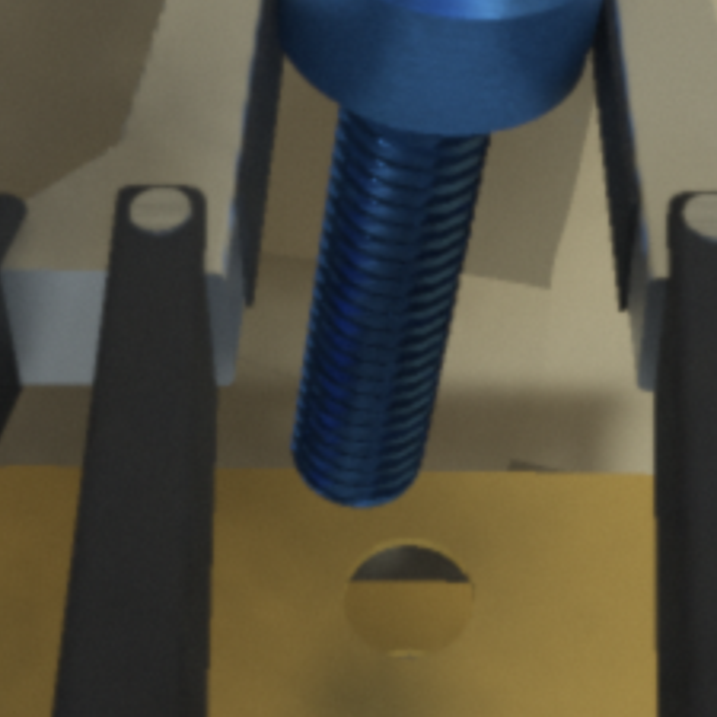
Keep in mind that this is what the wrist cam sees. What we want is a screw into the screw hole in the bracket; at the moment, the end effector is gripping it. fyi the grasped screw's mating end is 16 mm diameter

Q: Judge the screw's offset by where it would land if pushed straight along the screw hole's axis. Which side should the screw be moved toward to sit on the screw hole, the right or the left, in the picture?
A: right

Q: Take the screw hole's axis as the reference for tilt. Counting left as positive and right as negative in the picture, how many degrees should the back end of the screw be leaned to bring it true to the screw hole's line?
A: 8°

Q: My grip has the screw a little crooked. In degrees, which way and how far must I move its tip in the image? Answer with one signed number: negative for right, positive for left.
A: -8°
